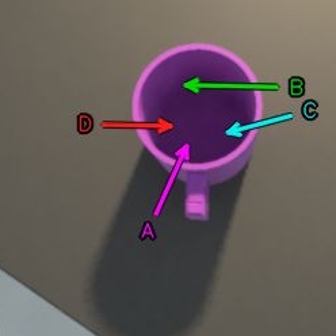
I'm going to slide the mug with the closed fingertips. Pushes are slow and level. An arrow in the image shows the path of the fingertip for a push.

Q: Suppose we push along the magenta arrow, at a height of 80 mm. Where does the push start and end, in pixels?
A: From (156, 213) to (186, 146)

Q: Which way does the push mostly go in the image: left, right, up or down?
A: up

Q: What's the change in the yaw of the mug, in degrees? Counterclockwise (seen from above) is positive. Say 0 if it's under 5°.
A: 0
